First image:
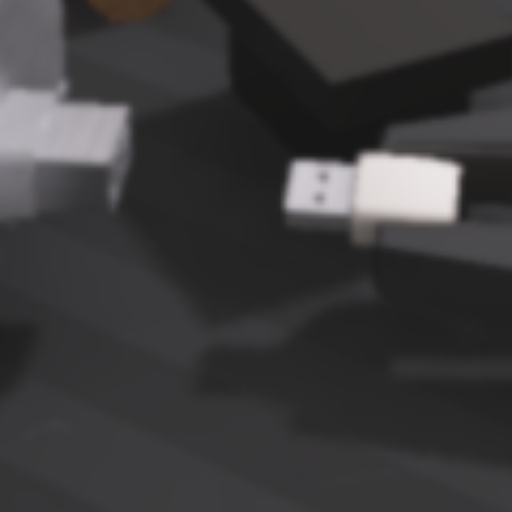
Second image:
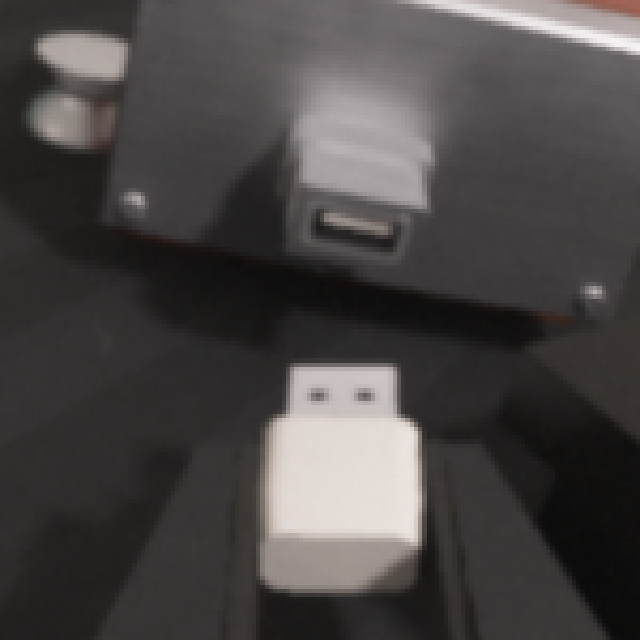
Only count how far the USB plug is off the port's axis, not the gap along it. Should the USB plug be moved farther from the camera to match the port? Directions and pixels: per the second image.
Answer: No
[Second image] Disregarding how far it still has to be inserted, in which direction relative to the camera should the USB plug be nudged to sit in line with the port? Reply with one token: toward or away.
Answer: toward
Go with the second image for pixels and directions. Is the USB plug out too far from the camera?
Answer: Yes
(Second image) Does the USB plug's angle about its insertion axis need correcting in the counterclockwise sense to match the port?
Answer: No.
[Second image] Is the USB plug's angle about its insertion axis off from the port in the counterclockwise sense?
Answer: Yes.
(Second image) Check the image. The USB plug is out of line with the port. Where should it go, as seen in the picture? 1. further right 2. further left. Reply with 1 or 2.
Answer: 1
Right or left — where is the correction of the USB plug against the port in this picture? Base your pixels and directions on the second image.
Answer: Right
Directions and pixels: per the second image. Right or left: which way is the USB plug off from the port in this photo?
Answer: It's off to the left.
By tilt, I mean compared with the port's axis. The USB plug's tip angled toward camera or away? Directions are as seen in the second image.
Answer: toward
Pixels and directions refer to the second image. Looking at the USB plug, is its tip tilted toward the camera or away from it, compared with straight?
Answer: toward
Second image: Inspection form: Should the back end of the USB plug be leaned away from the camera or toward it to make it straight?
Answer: The back end should be leaned 2.5° toward the camera.
